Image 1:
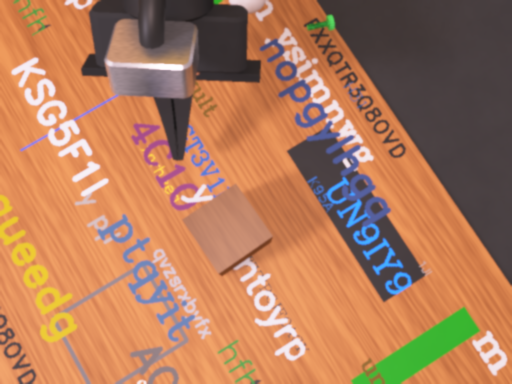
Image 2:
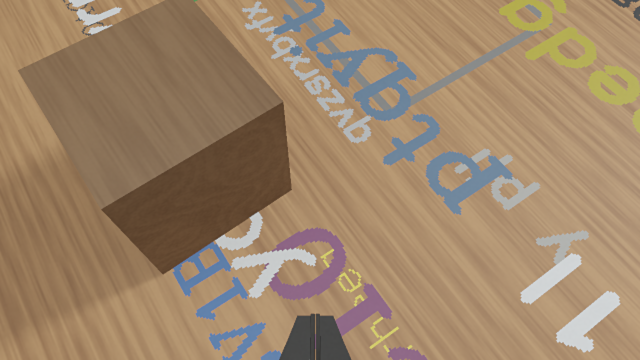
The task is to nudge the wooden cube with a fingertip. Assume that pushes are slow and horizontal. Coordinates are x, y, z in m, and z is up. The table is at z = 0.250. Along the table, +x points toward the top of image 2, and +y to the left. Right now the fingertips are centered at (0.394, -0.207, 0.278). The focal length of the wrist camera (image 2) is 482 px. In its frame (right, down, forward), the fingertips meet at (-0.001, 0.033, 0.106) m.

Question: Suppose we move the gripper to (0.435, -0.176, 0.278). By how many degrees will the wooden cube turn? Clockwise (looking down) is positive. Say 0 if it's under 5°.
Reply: 0

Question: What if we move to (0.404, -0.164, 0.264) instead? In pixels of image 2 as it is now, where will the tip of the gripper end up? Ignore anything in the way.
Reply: (147, 302)

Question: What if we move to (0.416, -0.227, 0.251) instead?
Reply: (385, 274)

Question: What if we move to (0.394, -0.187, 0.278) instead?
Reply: (226, 331)

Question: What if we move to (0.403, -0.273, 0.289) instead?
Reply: (633, 279)

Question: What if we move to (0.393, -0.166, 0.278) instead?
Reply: (128, 337)

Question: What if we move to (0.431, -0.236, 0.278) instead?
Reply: (428, 184)

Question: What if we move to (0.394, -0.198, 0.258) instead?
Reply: (282, 346)
